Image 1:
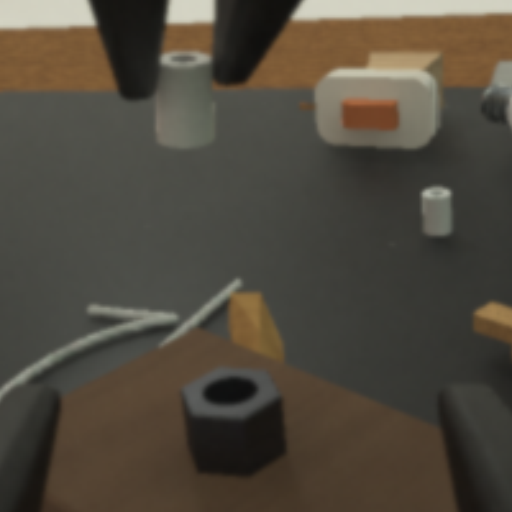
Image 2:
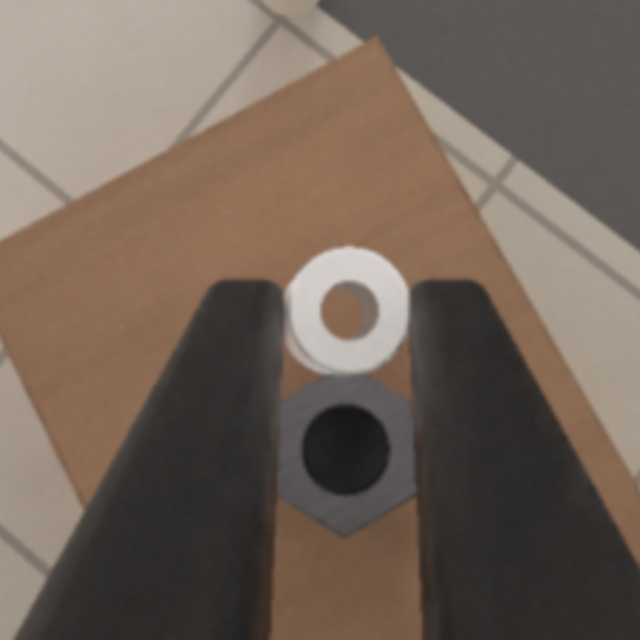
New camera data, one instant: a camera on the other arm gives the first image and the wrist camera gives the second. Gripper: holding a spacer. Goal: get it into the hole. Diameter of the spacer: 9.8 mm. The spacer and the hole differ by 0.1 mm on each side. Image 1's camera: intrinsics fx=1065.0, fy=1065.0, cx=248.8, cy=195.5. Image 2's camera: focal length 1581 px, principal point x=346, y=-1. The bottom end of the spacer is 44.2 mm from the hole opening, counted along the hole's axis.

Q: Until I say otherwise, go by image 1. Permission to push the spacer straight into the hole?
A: Not yet. Tilt the spacer's tail end 5° left, pivoting on its leading end. Move the spacer 3 mm right and 11 mm closer to the camera. Then slide it straight in.
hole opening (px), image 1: x=230, y=390
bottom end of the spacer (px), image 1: x=185, y=138
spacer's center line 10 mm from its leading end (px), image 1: x=184, y=82
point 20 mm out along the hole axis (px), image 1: x=219, y=289
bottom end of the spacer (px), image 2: x=336, y=316
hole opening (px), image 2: x=345, y=449
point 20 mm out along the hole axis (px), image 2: x=345, y=450
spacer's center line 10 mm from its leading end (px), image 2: x=345, y=312
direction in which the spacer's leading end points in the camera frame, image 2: [-0.08, 0.23, 0.97]
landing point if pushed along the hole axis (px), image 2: x=338, y=347
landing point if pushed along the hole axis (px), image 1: x=211, y=363

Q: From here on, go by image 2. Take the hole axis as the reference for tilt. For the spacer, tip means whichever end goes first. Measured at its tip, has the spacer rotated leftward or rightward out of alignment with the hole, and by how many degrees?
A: Leftward, 5°

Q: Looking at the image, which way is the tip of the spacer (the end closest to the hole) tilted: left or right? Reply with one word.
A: left
